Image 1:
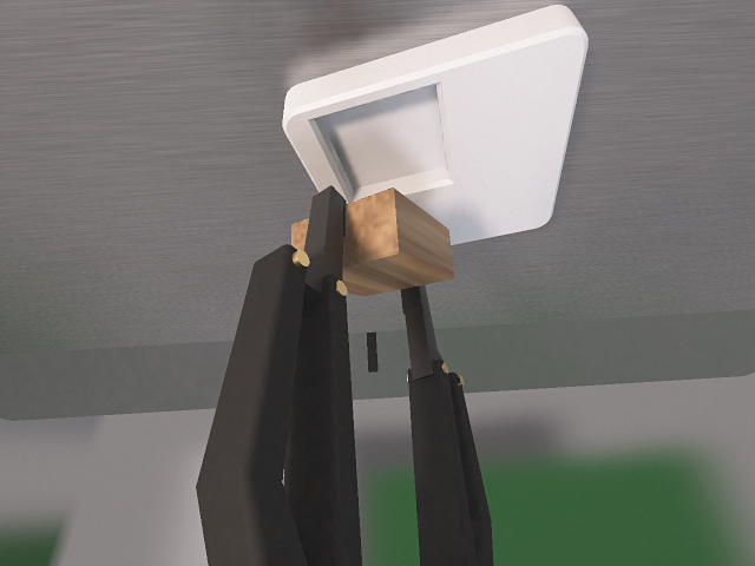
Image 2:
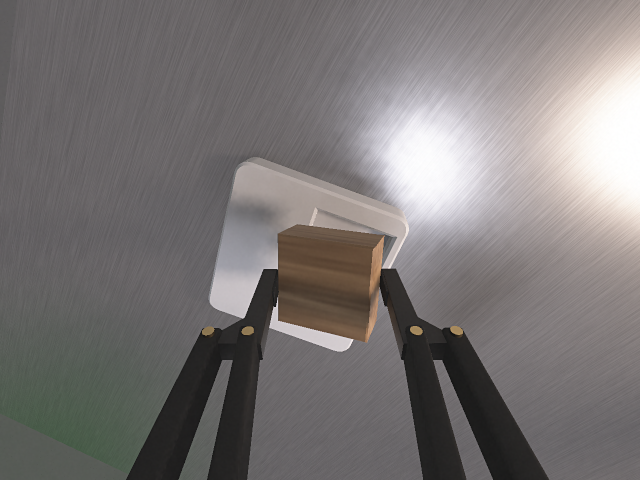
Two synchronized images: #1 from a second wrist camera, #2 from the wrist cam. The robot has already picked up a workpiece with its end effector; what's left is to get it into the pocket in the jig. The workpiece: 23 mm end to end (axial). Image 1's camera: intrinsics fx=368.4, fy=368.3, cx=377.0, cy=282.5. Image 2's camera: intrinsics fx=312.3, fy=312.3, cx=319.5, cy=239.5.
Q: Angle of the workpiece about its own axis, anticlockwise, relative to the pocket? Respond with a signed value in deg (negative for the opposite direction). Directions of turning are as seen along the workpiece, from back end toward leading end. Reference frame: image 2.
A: 19
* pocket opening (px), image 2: (341, 257)
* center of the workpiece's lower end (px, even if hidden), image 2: (336, 271)
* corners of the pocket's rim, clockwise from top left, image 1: (314, 122), (437, 87), (449, 181), (353, 204)
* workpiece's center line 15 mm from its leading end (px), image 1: (375, 260)
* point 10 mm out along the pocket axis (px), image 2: (340, 265)
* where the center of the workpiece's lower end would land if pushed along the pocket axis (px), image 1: (370, 166)
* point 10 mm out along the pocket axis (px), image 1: (390, 170)
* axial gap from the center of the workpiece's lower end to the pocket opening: 0.035 m
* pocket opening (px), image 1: (388, 155)
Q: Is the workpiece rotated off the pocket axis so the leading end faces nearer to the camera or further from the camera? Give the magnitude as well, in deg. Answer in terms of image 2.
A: 8° further
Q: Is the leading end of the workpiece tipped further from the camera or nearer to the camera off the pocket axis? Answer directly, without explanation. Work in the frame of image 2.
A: further
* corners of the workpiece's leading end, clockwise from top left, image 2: (299, 225), (382, 236), (375, 318), (298, 301)
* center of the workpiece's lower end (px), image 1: (373, 225)
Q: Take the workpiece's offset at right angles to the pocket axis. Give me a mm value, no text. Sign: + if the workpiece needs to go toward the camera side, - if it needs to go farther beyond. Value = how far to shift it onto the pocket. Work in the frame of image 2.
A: -10
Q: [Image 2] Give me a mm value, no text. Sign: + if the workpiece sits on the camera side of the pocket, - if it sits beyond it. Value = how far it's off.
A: 10
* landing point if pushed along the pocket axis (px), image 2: (341, 243)
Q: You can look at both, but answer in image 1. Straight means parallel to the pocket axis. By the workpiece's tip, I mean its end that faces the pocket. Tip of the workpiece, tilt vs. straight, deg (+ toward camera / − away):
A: 17°
